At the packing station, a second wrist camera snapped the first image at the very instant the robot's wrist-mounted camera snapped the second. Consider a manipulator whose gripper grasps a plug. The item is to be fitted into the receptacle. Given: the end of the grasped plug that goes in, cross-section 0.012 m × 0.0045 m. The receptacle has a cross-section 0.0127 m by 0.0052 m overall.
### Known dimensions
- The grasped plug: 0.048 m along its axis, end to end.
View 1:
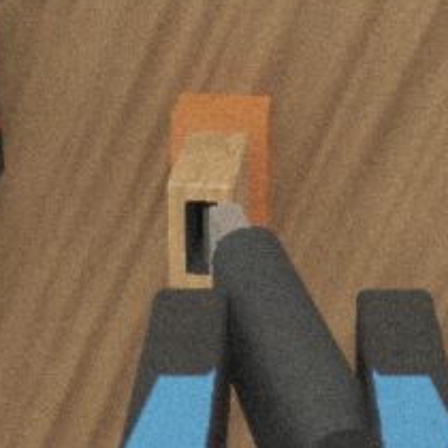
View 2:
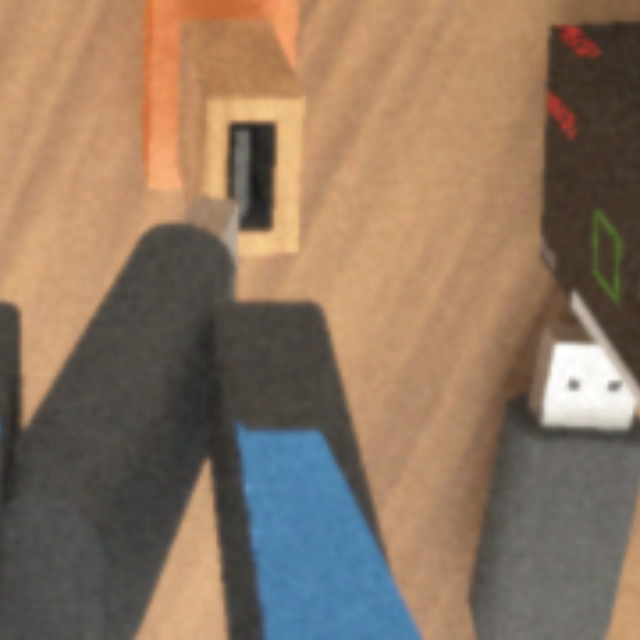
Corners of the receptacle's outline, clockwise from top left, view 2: (227, 120), (278, 119), (273, 232), (224, 233)
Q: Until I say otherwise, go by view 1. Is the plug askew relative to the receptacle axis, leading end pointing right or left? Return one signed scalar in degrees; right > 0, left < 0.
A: -21
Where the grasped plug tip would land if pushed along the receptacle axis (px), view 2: (205, 214)
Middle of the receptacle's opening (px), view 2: (250, 177)
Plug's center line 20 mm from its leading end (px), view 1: (262, 322)
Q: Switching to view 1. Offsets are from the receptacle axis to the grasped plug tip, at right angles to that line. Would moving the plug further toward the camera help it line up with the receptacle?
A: No
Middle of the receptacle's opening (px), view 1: (201, 238)
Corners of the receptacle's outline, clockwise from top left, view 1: (184, 200), (217, 201), (218, 275), (185, 274)
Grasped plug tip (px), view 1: (224, 240)
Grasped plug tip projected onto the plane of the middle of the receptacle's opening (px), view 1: (230, 215)
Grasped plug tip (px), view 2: (215, 253)
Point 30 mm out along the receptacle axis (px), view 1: (165, 360)
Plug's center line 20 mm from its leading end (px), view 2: (161, 364)
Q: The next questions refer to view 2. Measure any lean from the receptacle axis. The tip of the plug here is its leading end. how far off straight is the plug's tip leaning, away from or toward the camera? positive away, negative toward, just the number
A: +9°
